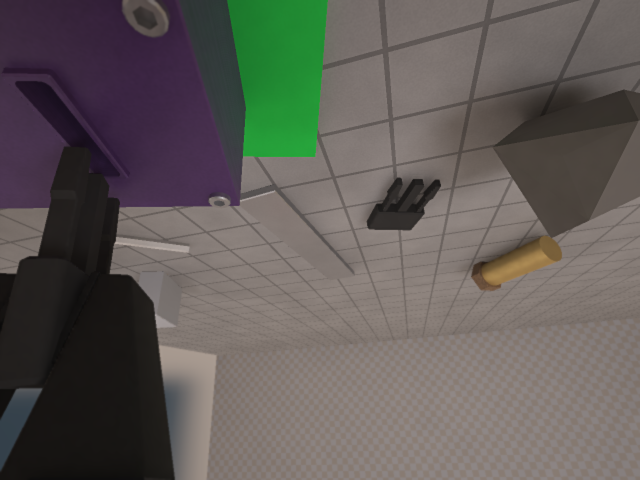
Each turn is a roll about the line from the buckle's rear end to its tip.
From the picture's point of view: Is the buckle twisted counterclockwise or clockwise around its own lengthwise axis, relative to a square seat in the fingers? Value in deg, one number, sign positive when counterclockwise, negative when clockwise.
-13
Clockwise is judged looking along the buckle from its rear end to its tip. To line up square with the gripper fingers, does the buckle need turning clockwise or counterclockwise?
counterclockwise
